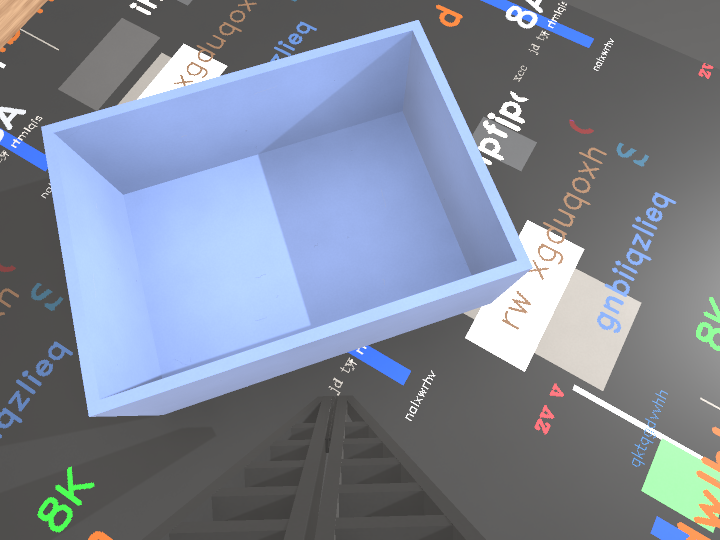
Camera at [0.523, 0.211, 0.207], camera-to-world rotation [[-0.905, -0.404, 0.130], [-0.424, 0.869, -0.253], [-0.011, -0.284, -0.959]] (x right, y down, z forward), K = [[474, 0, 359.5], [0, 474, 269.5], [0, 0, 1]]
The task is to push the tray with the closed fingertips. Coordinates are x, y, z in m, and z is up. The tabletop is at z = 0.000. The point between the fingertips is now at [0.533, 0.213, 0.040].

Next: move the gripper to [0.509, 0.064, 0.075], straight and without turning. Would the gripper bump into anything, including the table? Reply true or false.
true

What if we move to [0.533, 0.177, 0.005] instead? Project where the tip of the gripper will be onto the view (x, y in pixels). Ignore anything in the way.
[377, 323]

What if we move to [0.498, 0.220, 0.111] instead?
[470, 517]

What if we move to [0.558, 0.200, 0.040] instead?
[289, 337]

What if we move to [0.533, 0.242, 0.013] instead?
[306, 474]

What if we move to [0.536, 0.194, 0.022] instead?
[354, 353]

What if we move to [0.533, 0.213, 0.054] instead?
[332, 400]

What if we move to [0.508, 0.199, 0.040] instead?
[420, 396]
